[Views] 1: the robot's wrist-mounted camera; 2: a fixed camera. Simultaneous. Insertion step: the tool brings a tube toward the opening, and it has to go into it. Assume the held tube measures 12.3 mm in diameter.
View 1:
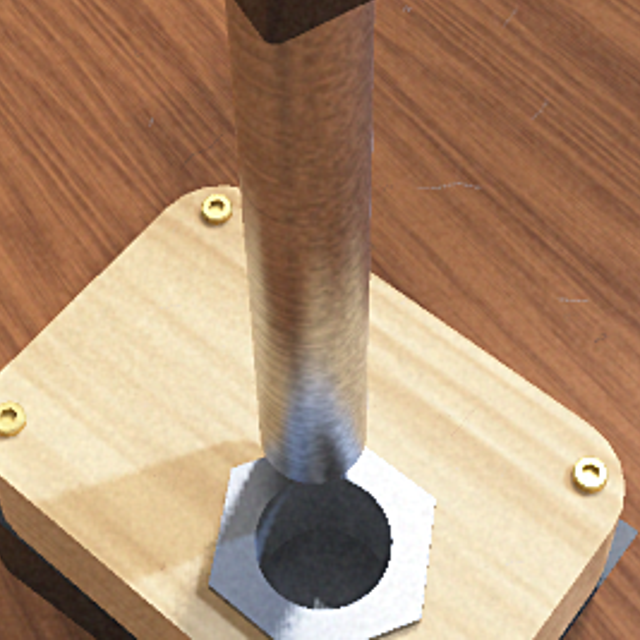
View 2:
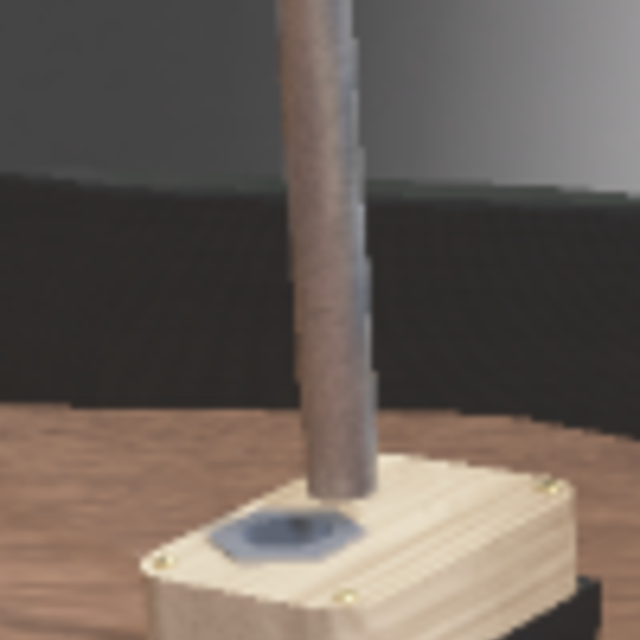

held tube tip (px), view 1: [313, 432]
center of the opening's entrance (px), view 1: [323, 541]
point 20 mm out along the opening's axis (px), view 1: [322, 464]
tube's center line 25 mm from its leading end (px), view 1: [309, 322]
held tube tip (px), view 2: [342, 490]
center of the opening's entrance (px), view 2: [286, 532]
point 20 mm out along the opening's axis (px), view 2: [277, 426]
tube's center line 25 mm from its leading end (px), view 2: [334, 355]
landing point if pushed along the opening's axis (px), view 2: [345, 525]
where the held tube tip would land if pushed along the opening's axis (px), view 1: [313, 457]
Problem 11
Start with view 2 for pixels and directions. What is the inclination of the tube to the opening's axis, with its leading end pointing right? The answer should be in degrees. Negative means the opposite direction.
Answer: -1
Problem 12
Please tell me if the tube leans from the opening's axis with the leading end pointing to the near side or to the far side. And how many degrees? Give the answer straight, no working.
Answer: 0 degrees
